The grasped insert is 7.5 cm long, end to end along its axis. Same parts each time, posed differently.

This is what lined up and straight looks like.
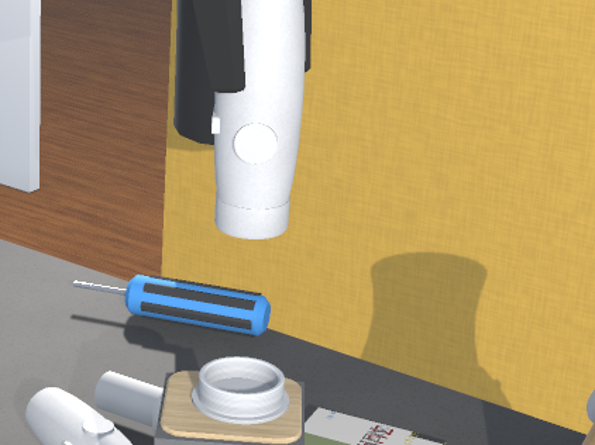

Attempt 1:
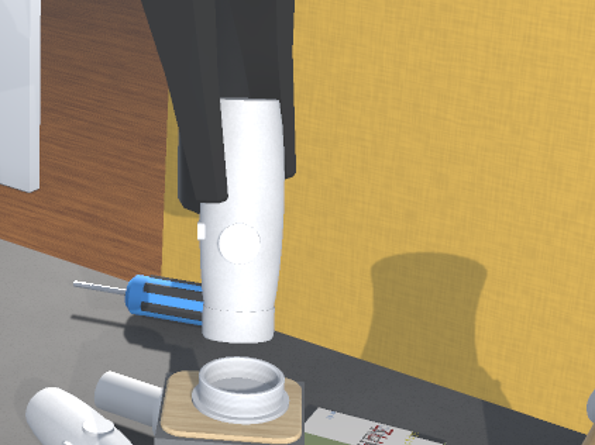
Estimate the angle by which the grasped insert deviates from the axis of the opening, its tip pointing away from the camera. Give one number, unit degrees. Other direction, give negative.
-15
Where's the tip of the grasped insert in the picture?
(237, 336)
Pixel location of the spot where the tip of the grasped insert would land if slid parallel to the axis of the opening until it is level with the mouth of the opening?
(235, 378)

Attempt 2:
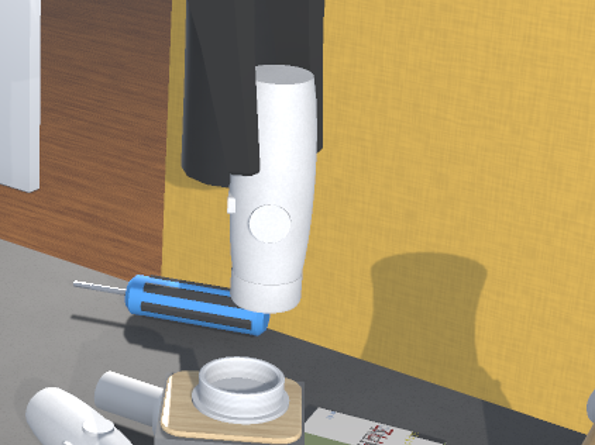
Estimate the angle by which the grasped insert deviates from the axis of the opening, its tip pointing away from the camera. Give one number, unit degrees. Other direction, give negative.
0
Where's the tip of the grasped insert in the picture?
(265, 298)
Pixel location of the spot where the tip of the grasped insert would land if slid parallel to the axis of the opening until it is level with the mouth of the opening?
(260, 362)

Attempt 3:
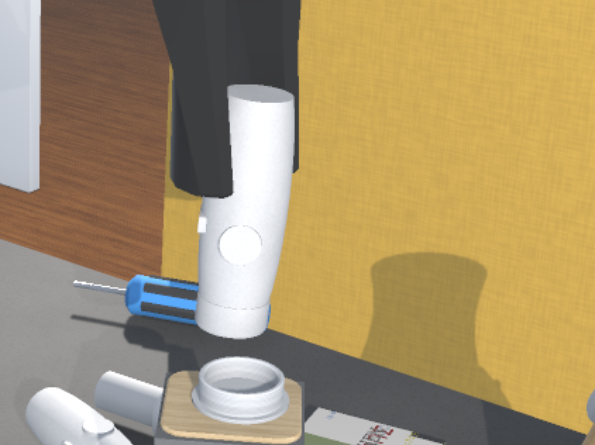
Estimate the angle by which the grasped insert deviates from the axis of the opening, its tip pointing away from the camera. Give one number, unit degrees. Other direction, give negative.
-3
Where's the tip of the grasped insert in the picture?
(230, 324)
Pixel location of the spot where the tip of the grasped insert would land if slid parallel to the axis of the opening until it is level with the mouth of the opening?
(227, 381)

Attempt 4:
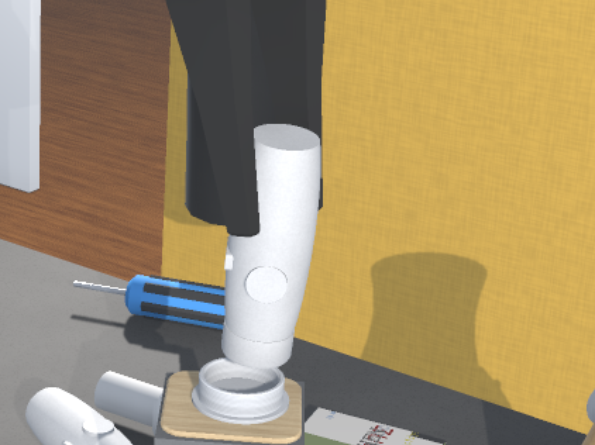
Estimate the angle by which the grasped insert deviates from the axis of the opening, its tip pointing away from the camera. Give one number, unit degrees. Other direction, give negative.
4
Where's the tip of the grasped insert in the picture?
(255, 351)
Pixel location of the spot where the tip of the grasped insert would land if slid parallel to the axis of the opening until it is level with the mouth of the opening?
(254, 370)

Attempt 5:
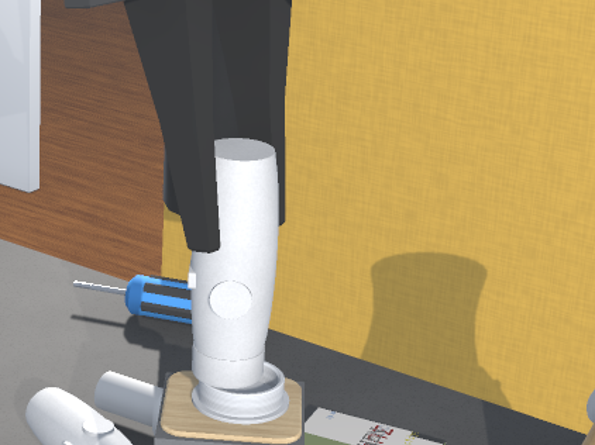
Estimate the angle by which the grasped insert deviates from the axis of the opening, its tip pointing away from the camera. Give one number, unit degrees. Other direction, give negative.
0
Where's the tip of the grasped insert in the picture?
(227, 372)
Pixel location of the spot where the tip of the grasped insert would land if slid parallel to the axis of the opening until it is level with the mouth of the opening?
(226, 383)

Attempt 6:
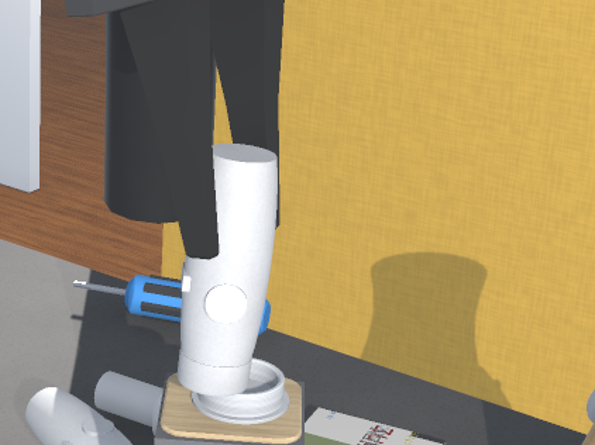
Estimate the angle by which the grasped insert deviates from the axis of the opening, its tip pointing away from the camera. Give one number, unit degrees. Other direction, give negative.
-4
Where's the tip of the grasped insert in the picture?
(212, 382)
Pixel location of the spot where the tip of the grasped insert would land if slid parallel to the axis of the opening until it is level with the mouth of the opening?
(211, 390)

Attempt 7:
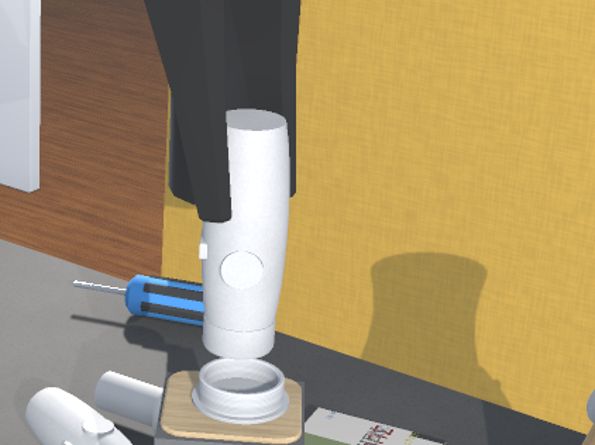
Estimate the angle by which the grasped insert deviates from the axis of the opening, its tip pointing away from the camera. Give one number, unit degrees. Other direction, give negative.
0
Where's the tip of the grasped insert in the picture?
(237, 344)
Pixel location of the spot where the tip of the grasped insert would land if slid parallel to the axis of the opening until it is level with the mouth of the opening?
(236, 377)
